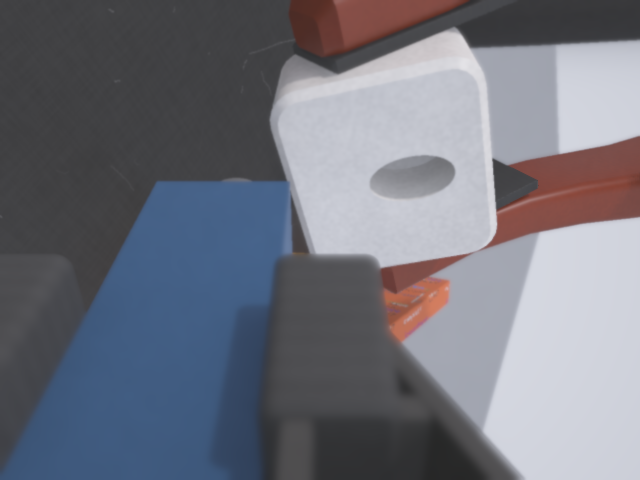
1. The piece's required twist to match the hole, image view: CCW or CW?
CCW
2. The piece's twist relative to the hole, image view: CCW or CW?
CW
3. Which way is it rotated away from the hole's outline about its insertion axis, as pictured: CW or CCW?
CW
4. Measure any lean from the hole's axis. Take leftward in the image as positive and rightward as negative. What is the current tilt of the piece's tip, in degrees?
2°
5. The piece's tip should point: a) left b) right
b
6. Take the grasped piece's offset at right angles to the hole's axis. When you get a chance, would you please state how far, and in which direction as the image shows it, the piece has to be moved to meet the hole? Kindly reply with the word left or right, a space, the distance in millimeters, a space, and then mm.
right 23.0 mm
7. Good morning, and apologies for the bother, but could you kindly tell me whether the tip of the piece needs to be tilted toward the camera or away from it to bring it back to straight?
Toward
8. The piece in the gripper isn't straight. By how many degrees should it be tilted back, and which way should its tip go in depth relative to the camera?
4°, tip toward the camera
